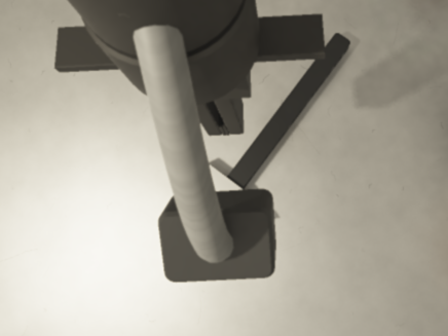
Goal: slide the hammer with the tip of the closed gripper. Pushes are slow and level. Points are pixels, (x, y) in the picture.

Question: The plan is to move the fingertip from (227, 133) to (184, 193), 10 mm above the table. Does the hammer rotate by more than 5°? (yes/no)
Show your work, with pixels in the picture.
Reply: In the picture, it goes mostly down.
The center of mass is at (234, 179).
The push's line passes left of the center of mass.
Pushing down, left of the center of mass, turns it counterclockwise.
Answer: yes
